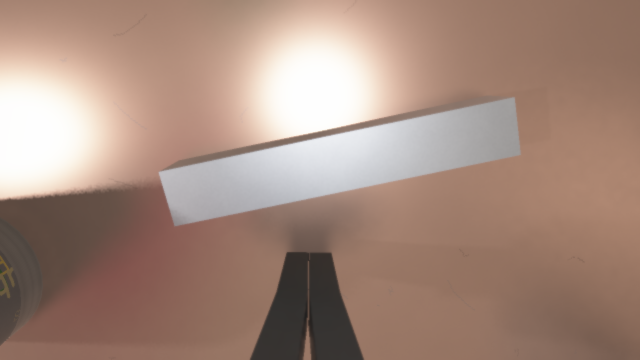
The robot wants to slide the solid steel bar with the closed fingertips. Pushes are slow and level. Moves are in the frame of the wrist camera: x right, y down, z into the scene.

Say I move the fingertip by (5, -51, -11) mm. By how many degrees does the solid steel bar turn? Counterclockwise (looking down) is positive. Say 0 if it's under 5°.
-19

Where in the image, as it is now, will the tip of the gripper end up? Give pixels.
(320, 143)

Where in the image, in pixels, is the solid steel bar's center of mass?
(338, 157)

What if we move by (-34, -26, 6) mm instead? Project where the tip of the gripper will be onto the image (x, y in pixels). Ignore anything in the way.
(229, 205)

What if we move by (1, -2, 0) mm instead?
(310, 263)
